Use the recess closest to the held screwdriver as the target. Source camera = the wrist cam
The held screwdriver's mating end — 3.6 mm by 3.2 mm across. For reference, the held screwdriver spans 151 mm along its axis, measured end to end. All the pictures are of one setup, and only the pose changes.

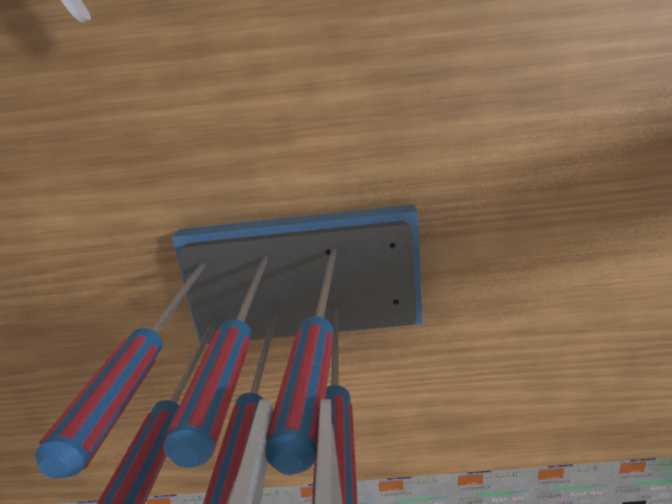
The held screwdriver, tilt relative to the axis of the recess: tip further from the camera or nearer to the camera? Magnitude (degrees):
1° nearer
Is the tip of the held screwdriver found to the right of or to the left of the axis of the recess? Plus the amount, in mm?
3.0 mm right
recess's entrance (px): (328, 252)
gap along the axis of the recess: 2.5 mm

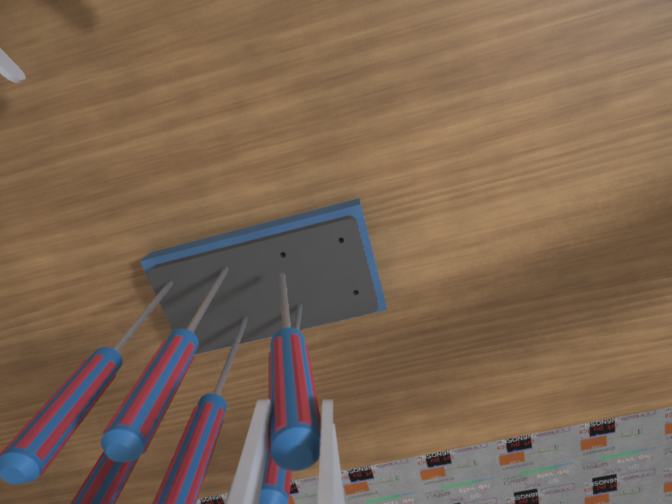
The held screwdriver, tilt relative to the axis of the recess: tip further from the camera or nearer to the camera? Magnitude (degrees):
8° further
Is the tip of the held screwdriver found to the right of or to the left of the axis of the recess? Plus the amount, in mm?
3.0 mm right
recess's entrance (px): (282, 254)
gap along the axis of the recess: 18.7 mm

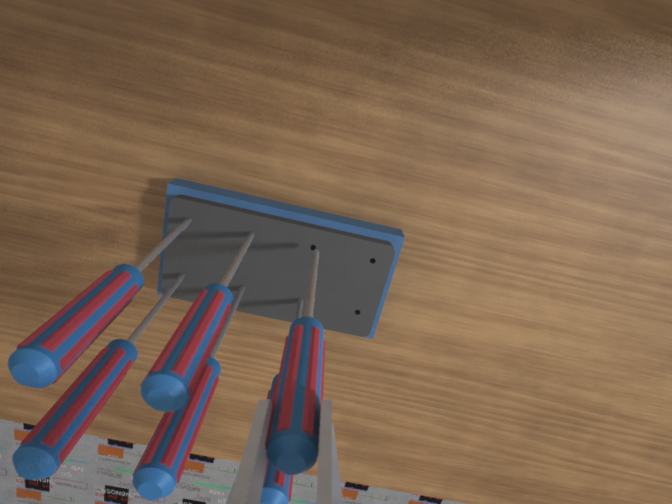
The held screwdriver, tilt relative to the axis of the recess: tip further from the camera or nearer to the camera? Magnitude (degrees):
0°
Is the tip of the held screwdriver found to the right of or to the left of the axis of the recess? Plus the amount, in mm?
2.2 mm right
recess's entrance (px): (312, 247)
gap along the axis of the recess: 12.0 mm

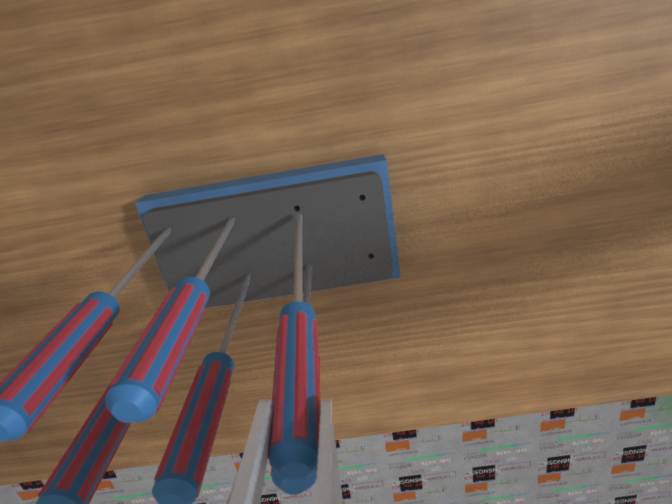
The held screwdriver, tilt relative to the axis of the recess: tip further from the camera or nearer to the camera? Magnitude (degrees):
6° nearer
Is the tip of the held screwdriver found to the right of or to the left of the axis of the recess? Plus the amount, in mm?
2.0 mm right
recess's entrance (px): (296, 208)
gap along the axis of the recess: 5.6 mm
